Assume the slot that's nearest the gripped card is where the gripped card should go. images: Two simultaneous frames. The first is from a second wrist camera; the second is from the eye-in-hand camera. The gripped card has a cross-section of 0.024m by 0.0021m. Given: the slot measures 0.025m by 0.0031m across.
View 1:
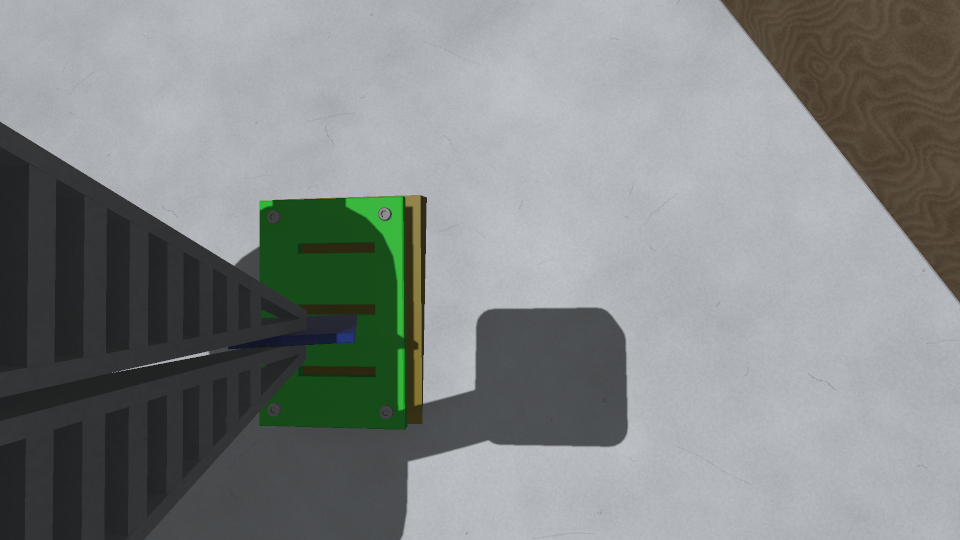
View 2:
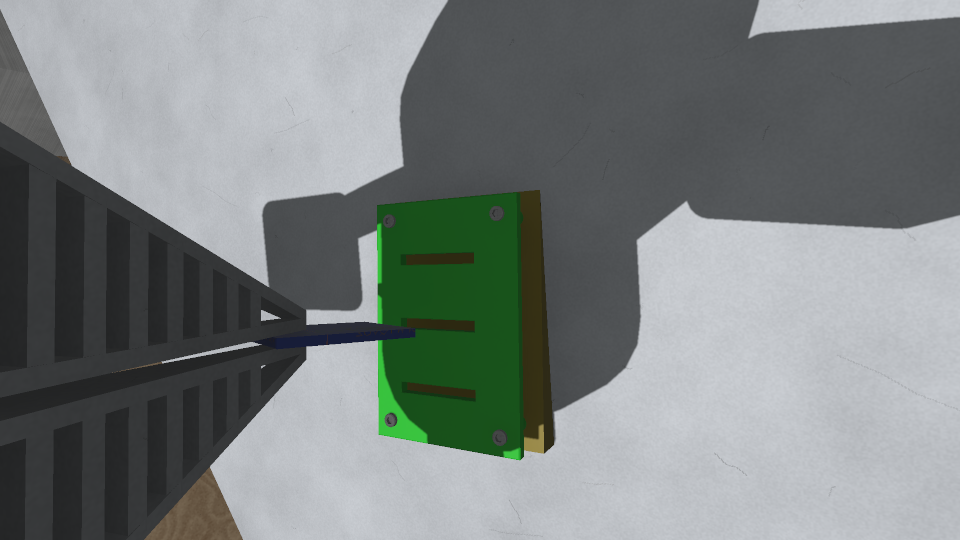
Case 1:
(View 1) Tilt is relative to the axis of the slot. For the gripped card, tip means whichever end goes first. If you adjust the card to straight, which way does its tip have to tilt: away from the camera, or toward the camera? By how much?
Toward the camera, 20 degrees
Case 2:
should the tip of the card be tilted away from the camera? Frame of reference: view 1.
no
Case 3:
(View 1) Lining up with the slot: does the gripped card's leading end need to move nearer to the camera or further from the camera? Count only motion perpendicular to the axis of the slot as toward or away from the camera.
Further
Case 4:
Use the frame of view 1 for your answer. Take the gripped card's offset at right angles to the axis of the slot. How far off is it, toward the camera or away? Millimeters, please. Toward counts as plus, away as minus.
+1.6 mm
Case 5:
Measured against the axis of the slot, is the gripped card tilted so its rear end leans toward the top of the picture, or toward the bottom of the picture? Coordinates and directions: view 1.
Down
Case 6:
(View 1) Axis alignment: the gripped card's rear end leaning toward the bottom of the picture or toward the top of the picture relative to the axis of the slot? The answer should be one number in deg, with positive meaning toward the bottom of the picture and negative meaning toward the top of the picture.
+6
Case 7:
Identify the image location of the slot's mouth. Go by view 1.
(335, 309)
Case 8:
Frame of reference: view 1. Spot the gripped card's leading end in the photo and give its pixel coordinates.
(311, 319)
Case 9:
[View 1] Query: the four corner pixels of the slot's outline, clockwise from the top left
(297, 304), (374, 304), (374, 314), (297, 314)
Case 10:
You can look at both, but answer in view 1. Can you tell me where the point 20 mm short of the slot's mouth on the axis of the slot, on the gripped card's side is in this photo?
(303, 315)
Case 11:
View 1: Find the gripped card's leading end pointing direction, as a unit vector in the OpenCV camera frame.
[-0.24, -0.01, 0.97]
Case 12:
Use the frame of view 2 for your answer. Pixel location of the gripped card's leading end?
(388, 328)
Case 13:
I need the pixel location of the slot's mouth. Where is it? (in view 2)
(436, 324)
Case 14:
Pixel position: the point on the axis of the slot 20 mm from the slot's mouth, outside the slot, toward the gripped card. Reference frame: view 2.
(393, 333)
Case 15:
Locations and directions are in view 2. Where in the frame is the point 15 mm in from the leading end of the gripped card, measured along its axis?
(332, 332)
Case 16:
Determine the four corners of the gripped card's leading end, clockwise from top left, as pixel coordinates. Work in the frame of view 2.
(365, 321), (416, 328), (415, 337), (365, 329)
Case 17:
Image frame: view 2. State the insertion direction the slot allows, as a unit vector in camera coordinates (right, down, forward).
[0.44, 0.02, 0.90]
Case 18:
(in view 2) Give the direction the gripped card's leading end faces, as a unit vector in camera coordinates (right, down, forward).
[0.73, 0.04, 0.68]
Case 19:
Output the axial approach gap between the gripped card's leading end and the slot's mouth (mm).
19.6 mm
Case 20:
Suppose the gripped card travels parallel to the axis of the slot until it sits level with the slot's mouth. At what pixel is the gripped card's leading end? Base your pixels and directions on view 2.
(430, 321)
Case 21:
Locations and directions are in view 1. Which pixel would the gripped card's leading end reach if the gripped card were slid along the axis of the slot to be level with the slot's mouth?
(341, 313)
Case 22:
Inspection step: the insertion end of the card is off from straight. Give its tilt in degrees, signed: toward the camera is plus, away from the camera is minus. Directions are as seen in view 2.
20°
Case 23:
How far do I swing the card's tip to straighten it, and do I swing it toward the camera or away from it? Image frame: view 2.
20°, away from the camera
